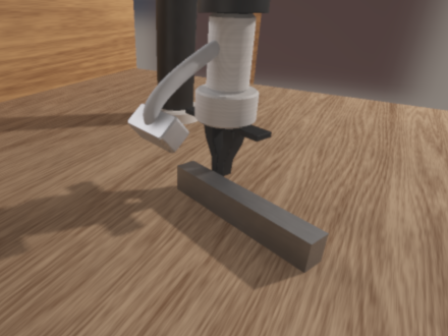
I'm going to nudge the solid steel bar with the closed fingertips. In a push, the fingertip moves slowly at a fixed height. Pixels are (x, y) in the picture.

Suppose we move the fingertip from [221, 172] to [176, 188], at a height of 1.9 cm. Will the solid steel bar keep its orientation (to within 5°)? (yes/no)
no
